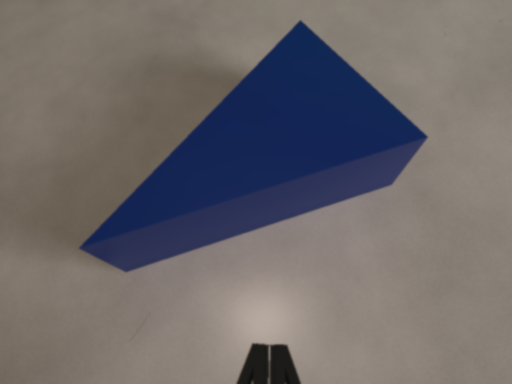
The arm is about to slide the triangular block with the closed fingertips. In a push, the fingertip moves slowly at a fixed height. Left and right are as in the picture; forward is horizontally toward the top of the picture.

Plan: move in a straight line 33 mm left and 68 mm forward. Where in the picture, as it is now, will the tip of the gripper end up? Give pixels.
[175, 145]

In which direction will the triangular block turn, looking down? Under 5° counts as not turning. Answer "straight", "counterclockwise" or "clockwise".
clockwise

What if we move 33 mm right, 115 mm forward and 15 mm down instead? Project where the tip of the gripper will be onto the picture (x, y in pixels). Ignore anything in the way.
[337, 70]

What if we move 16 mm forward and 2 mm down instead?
[268, 291]
